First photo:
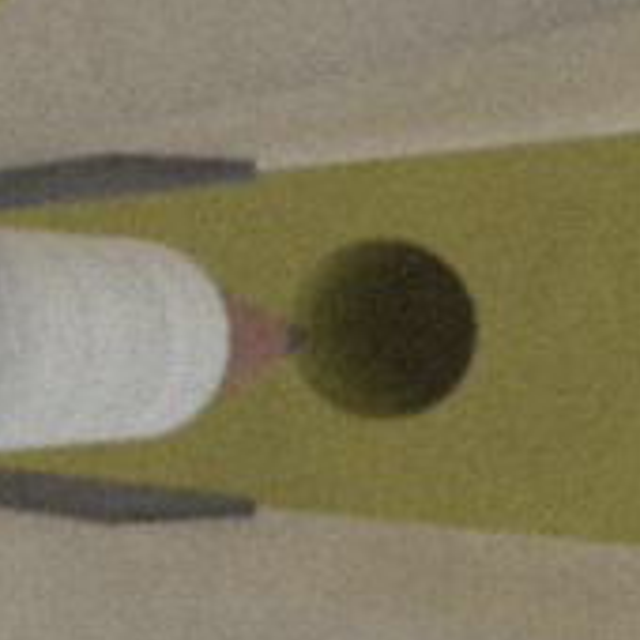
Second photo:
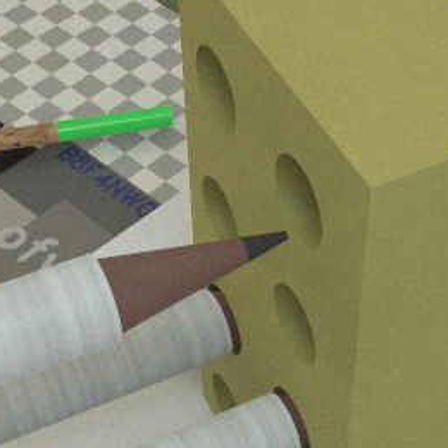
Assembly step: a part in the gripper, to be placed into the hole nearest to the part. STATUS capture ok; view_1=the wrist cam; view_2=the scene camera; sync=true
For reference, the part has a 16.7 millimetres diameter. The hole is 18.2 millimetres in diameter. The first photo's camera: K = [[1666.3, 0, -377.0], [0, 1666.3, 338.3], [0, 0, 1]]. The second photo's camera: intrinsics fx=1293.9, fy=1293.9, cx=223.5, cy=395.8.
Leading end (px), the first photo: (300, 338)
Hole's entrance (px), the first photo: (379, 329)
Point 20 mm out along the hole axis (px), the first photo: (298, 335)
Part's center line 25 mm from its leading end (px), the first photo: (189, 338)
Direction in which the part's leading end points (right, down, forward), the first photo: [0.69, 0.00, 0.72]
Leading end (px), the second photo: (286, 235)
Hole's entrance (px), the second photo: (298, 201)
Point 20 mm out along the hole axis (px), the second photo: (198, 237)
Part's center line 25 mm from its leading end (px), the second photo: (161, 278)
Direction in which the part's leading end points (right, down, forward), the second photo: [0.91, -0.34, 0.23]
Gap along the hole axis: 2.7 mm
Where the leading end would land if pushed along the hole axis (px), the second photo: (299, 230)
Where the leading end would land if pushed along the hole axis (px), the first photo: (311, 337)
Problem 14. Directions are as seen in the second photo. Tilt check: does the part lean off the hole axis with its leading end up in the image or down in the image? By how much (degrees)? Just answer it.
1 degree down
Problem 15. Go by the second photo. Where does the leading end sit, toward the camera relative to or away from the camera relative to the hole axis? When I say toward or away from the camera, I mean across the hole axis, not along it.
Away
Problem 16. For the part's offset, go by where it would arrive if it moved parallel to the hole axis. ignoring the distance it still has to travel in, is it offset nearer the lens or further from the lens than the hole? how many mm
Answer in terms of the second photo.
further from the lens, 4.5 mm
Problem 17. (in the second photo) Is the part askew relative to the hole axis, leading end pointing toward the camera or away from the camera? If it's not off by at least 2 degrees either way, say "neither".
neither
